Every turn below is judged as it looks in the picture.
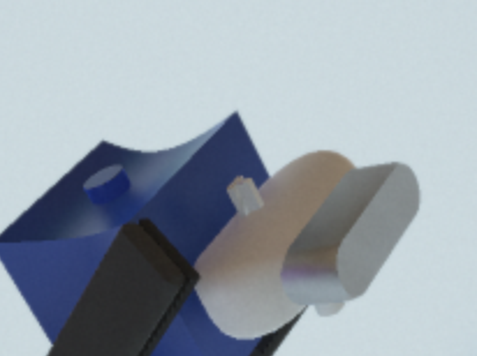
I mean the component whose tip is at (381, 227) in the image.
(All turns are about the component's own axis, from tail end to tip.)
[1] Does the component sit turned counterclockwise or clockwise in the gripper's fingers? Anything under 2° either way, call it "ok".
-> Counterclockwise
